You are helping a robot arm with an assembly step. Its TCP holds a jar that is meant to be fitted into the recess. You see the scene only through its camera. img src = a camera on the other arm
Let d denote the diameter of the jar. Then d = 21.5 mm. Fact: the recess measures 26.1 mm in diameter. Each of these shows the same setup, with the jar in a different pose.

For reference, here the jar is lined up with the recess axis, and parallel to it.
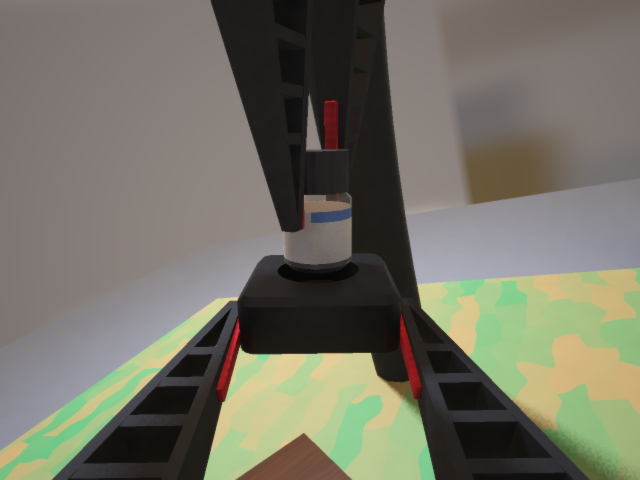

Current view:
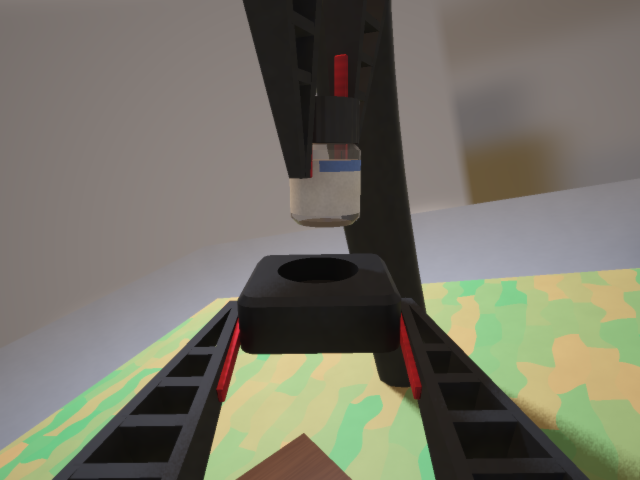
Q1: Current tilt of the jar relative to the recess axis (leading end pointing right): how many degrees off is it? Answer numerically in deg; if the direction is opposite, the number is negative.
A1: -1
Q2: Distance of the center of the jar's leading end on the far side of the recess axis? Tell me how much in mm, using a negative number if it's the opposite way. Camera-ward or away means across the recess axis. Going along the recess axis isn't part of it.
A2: -0.5
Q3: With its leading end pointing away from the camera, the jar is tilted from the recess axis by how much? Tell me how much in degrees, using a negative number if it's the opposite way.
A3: -2
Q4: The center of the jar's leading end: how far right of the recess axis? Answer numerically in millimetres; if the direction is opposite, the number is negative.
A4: +2.6
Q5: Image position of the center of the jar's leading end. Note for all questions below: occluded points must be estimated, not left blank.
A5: (325, 222)
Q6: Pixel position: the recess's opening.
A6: (318, 269)
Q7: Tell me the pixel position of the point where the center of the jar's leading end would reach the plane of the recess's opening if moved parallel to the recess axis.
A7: (326, 269)
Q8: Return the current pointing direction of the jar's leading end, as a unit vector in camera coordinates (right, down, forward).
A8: [0.00, 0.97, 0.23]

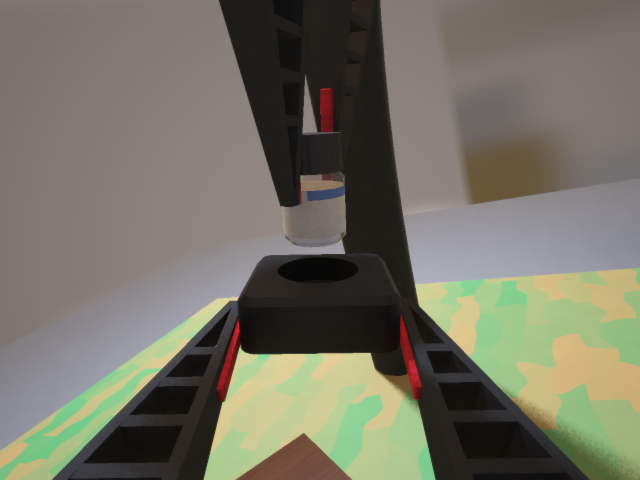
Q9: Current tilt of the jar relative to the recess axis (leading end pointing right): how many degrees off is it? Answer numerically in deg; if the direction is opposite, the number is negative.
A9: +2
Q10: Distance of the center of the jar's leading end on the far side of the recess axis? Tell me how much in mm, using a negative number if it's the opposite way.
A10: +13.1
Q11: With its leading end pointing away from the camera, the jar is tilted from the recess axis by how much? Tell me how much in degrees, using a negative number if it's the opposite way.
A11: +3
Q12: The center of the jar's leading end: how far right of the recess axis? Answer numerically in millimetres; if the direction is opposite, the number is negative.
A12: -0.6
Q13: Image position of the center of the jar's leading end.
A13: (315, 239)
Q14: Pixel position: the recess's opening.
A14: (318, 269)
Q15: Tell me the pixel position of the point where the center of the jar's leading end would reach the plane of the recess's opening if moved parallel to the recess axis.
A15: (316, 257)
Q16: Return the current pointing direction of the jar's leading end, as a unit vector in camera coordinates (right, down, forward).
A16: [0.04, 0.95, 0.31]

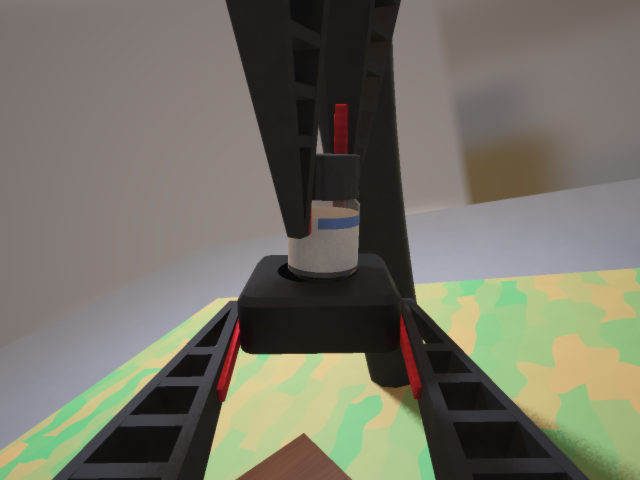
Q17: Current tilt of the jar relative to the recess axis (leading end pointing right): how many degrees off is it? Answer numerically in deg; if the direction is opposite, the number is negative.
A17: -2
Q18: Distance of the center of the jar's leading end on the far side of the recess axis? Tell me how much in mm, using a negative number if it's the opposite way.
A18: -4.9
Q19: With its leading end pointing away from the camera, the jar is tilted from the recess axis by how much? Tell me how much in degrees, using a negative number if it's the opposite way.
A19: -1
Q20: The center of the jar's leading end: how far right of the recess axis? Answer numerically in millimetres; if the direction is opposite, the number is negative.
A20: +1.4
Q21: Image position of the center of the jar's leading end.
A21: (322, 272)
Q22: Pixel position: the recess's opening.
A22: (318, 269)
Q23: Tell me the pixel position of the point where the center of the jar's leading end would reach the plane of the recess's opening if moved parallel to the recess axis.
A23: (322, 273)
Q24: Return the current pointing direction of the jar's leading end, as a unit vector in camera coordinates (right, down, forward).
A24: [-0.02, 0.97, 0.25]

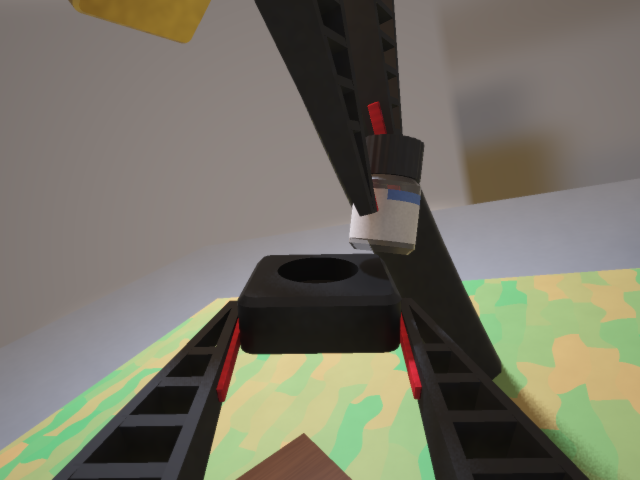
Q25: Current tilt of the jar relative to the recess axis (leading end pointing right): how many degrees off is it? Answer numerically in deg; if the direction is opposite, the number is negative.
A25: -6
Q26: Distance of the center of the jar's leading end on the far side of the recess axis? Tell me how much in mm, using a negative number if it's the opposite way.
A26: +4.3
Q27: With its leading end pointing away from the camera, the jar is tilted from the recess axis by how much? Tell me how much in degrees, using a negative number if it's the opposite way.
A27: -16
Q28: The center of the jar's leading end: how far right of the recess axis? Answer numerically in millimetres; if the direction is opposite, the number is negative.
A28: +20.4
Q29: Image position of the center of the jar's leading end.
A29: (380, 251)
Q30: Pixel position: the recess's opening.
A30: (318, 269)
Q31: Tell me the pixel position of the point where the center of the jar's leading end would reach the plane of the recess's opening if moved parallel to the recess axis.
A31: (380, 265)
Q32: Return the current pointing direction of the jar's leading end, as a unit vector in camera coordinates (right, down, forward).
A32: [-0.11, 0.99, 0.00]

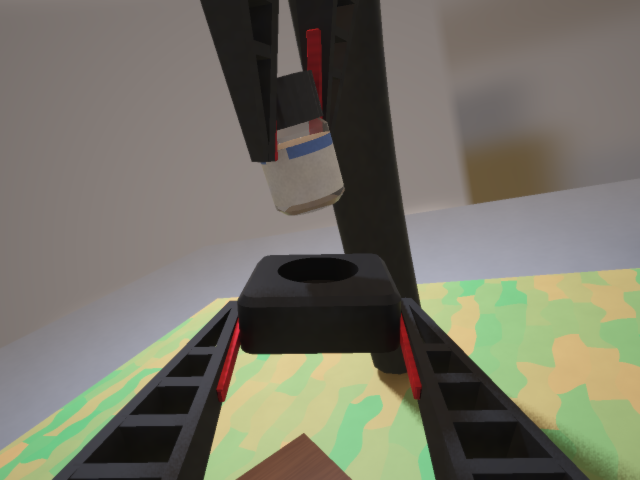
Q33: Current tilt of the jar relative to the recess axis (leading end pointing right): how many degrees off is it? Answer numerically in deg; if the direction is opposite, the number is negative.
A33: +15
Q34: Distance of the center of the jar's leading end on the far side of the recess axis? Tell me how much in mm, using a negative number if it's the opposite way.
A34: -2.6
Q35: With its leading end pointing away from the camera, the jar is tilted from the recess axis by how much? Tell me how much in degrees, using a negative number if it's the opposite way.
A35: +5
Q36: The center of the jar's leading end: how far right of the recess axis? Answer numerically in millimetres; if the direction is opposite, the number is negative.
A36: -1.4
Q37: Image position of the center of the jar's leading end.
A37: (312, 204)
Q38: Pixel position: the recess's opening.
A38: (318, 269)
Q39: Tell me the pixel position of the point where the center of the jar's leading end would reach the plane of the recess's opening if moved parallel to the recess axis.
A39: (313, 271)
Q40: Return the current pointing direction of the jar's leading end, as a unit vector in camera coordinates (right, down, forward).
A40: [0.27, 0.90, 0.34]

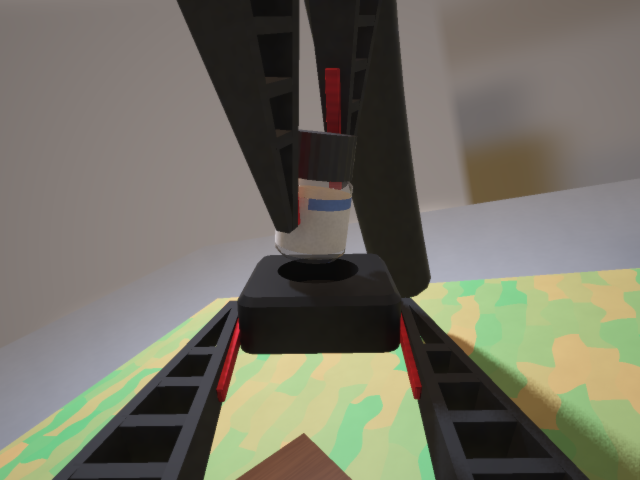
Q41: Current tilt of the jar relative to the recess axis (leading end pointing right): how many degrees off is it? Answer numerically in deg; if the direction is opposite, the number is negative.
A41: -7
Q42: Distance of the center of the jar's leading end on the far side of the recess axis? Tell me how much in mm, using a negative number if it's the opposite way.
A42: -5.2
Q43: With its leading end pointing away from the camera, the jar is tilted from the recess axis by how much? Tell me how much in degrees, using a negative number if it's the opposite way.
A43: +3
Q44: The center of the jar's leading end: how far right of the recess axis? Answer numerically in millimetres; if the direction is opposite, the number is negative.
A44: -2.6
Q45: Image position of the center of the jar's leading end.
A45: (309, 253)
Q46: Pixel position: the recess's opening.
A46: (318, 269)
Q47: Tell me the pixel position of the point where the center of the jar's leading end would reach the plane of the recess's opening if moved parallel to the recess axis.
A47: (310, 274)
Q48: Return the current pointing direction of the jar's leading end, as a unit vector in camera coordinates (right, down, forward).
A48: [-0.10, 0.95, 0.30]

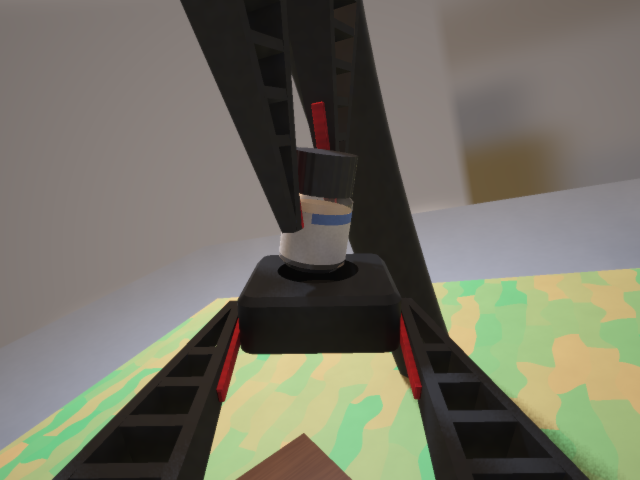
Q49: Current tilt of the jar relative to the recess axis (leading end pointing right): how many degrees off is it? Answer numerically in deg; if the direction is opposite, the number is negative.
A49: -8
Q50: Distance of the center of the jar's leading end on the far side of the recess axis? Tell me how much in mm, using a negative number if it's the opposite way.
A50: +1.9
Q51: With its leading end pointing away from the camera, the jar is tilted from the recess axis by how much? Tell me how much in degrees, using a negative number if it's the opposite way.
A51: +3
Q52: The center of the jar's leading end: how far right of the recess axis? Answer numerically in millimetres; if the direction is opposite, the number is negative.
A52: -2.1
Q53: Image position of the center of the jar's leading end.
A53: (311, 263)
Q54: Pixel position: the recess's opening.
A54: (318, 269)
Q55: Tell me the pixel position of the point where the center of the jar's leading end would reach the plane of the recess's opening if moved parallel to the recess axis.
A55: (311, 267)
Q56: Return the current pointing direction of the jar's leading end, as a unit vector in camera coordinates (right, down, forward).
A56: [-0.12, 0.95, 0.30]
